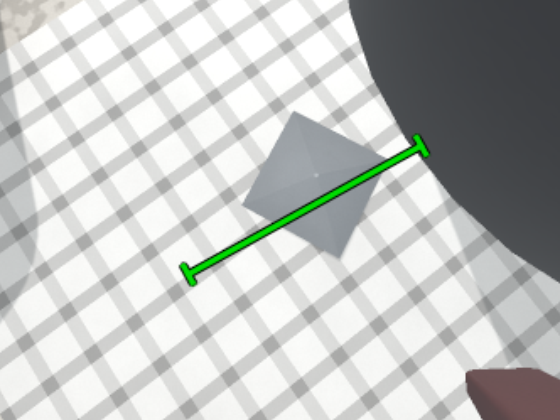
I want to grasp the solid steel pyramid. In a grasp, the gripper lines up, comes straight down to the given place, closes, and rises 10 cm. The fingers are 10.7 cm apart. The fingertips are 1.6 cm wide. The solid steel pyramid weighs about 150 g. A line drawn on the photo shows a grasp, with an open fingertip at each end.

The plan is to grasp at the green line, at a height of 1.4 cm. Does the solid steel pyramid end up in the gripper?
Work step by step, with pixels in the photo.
Open fingertips: (188, 274) and (421, 145)
Way in: clear.
The fingers overlap it by 1.2 cm from their tips.
They meet a corner or a slope.
That's too steep for friction to hold.
Answer: No
